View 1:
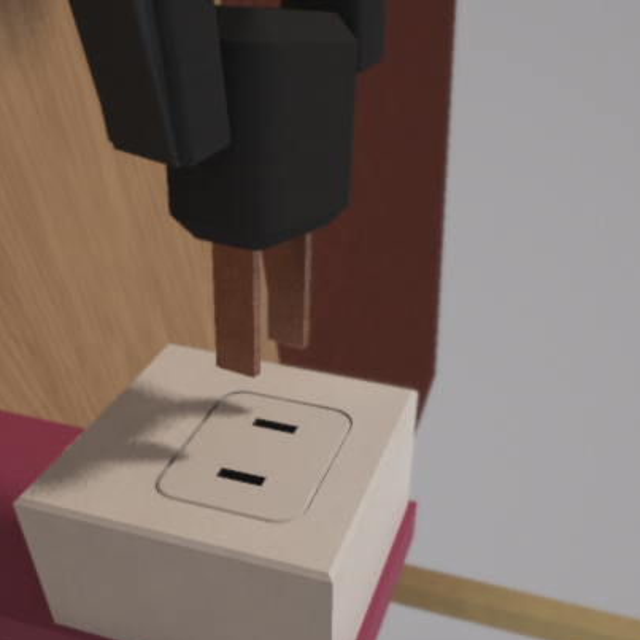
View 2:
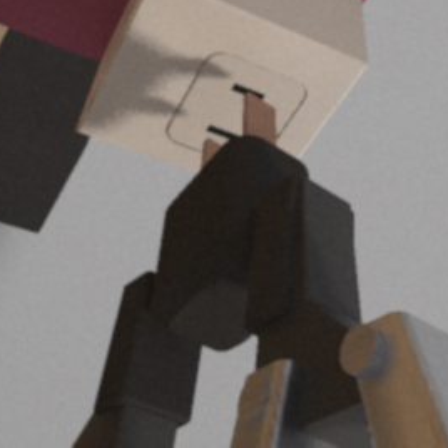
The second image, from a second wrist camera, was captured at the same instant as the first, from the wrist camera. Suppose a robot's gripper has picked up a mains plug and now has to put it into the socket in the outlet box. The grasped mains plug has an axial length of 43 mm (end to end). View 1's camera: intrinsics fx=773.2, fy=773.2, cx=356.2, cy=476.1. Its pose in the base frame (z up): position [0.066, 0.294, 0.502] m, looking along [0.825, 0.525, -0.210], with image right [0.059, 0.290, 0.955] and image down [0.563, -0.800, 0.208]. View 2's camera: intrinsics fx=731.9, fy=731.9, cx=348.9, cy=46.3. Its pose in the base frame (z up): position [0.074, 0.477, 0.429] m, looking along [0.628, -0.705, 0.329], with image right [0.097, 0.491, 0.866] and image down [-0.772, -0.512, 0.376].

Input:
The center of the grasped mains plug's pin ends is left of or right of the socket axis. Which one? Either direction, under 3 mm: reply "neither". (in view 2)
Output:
neither
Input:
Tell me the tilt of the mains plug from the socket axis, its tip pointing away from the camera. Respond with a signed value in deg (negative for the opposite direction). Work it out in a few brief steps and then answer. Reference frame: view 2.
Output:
If it were straight, the mains plug would be seen about 43° from end-on
It's seen about 35° from end-on
Its rear end leans 43 - 35 = 8° toward the camera, so its tip points away from the camera
Final answer: 8
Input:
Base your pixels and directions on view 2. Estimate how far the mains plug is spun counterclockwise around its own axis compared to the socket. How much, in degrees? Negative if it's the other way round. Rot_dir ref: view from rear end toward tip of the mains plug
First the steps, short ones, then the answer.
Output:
Across its tip, its midline runs from (225, 116) to (252, 132)
Matched to the socket, that would run from (223, 118) to (254, 130)
So it's rolled about 11° clockwise
Final answer: -11
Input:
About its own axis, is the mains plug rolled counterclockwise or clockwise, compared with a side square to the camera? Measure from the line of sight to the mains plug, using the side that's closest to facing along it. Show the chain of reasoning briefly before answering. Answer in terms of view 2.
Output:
Across its tip, its midline runs from (225, 116) to (252, 132)
Square to the camera, that would run from (222, 124) to (255, 124)
So it's rolled about 35° clockwise
Final answer: clockwise
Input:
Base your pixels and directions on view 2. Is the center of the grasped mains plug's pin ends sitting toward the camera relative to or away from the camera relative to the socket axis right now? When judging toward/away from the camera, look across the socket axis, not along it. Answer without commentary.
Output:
toward
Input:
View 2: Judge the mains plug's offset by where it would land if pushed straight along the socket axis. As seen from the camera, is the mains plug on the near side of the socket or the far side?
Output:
near
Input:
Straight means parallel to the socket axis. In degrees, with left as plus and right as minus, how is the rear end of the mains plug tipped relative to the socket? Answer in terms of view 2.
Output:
-3°
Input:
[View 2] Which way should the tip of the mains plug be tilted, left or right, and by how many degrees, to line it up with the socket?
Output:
Right, 3 degrees
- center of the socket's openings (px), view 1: (258, 450)
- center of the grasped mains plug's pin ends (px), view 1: (264, 357)
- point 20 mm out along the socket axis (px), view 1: (250, 328)
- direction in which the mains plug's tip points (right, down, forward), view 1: [-0.06, 0.85, 0.53]
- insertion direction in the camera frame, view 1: [-0.02, 0.76, 0.64]
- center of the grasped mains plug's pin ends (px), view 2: (239, 124)
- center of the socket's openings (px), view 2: (235, 113)
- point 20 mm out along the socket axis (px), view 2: (226, 185)
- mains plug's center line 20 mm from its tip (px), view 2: (236, 193)
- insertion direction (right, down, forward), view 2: [-0.05, -0.60, 0.80]
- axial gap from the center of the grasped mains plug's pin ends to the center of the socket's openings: 11.2 mm
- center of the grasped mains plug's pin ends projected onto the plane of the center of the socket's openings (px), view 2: (243, 86)
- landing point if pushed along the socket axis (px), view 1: (267, 420)
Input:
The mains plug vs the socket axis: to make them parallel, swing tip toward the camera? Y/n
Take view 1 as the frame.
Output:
no
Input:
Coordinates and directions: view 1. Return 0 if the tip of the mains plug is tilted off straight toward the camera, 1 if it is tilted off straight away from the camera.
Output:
0
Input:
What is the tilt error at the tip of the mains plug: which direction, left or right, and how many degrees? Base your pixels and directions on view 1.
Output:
Left, 3°
